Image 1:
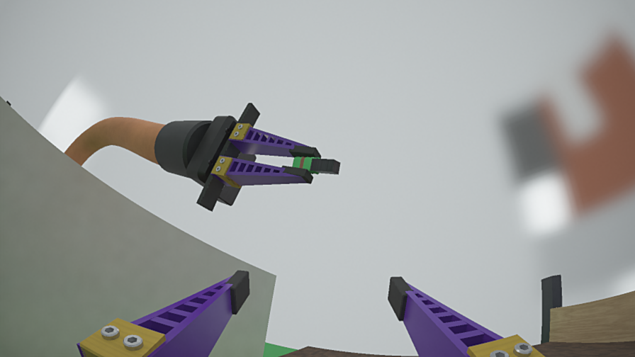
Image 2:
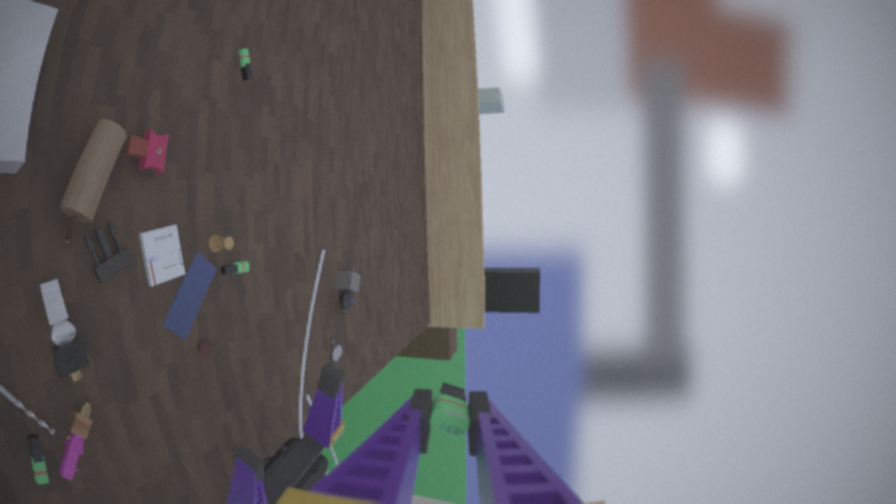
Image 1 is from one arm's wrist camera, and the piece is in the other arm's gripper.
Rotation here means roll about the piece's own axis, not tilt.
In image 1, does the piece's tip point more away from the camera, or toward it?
toward
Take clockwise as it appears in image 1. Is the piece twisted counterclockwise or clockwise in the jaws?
counterclockwise
